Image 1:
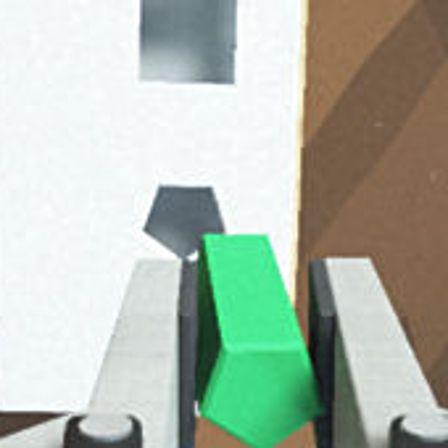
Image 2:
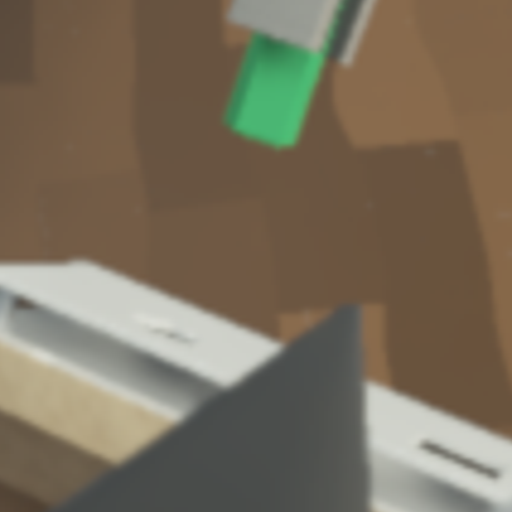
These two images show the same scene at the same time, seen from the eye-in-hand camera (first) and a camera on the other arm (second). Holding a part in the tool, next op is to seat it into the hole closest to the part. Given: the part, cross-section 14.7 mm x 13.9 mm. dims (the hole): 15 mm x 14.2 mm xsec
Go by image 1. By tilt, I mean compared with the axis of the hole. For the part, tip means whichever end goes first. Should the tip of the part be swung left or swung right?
It should be swung right.

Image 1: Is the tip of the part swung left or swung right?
It's swung left.

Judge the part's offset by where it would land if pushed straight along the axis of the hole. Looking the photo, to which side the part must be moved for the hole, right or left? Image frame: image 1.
Left

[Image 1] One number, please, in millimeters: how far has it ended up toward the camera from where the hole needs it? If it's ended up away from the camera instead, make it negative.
+6.6 mm

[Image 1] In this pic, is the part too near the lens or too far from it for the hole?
Too near
